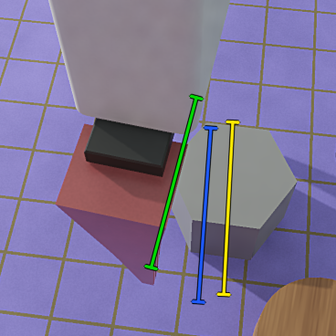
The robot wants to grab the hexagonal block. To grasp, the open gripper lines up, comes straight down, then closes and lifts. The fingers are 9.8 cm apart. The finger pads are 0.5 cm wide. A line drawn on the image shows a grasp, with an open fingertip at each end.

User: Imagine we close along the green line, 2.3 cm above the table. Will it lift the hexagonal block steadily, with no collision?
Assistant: No.
